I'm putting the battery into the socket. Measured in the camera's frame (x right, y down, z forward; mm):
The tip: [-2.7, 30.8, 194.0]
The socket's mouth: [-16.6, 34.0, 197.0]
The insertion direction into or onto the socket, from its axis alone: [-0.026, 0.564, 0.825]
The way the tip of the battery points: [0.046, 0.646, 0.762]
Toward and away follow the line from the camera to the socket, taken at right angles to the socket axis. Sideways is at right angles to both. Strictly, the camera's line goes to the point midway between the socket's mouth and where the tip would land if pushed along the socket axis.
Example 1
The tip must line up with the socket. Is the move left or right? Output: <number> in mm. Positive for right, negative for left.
-13.9
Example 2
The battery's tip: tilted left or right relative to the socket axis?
Right
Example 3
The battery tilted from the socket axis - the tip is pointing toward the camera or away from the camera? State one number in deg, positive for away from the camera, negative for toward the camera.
-6.2
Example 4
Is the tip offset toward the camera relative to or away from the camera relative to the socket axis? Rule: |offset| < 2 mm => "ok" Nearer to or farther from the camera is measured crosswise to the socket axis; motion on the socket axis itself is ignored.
ok
